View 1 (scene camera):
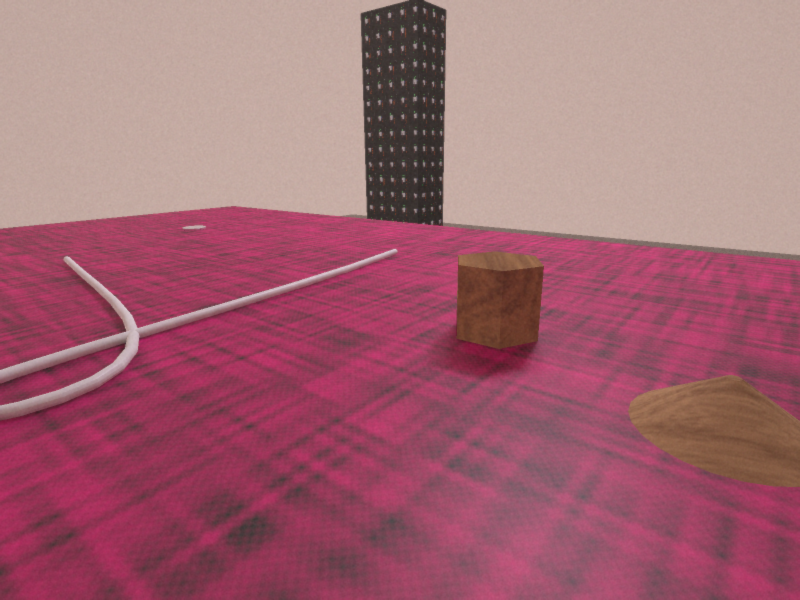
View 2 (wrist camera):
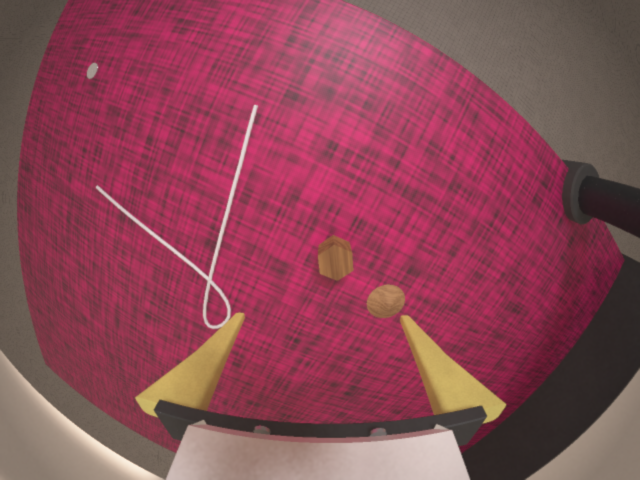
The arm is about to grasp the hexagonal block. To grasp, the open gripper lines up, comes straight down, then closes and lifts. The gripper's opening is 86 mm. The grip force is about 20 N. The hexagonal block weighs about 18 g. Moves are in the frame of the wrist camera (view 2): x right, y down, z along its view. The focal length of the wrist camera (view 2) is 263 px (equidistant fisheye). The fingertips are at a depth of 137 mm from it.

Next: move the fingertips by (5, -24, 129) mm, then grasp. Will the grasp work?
Yes.
